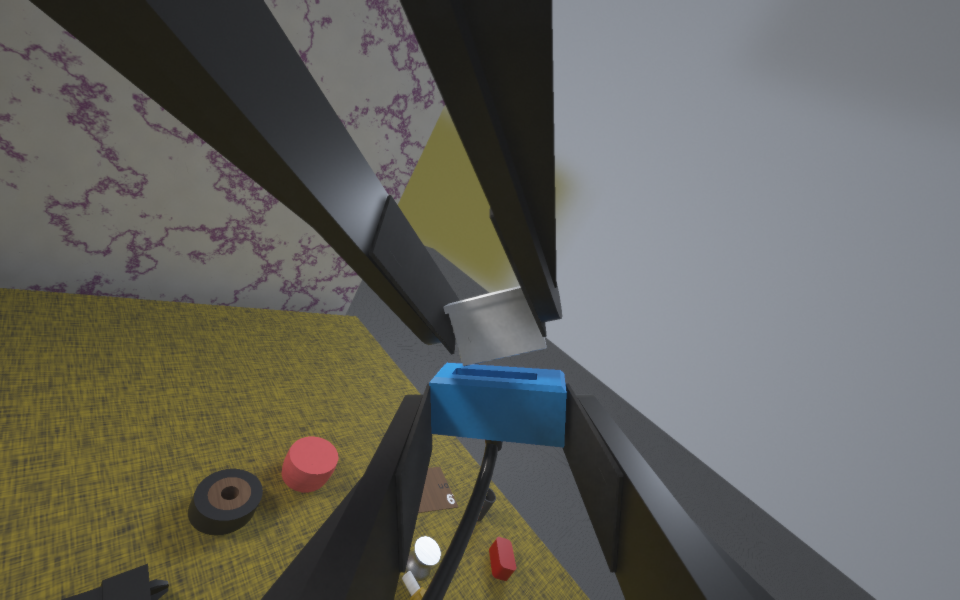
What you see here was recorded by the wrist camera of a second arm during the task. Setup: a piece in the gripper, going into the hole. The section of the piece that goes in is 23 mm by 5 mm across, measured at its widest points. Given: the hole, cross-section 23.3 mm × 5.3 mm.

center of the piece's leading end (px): (504, 355)
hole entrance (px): (494, 373)
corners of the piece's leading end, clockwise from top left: (465, 361), (546, 343), (547, 348), (462, 367)
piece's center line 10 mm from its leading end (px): (495, 320)
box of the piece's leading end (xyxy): [462, 343, 547, 367]
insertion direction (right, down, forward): [0.00, 0.99, 0.15]
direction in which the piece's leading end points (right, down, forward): [0.25, 0.96, 0.10]
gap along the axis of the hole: 6 mm
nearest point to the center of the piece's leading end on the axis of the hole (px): (494, 354)
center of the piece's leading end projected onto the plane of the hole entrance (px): (504, 375)

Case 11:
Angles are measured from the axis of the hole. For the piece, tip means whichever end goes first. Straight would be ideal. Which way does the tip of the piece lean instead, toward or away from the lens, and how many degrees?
Toward the lens, 2°

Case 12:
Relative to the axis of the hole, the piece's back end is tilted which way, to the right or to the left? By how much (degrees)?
left, 15°

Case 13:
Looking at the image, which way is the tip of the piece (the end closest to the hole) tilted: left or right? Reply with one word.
right

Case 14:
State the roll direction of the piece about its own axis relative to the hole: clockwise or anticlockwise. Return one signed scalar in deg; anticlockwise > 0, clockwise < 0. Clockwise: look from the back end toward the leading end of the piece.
4

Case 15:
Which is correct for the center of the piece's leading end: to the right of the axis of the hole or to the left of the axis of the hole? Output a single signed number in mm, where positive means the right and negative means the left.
3

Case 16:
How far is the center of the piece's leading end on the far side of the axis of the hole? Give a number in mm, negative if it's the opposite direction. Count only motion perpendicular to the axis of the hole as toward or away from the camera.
-1

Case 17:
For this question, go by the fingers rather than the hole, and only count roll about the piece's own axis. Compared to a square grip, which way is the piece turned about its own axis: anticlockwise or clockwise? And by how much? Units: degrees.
anticlockwise, 8°
